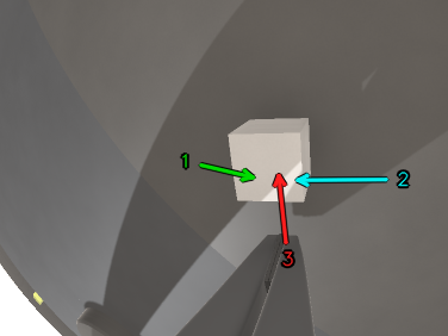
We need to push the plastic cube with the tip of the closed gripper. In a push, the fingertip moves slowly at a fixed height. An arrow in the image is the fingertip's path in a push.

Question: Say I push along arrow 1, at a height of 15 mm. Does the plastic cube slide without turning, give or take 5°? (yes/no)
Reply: no
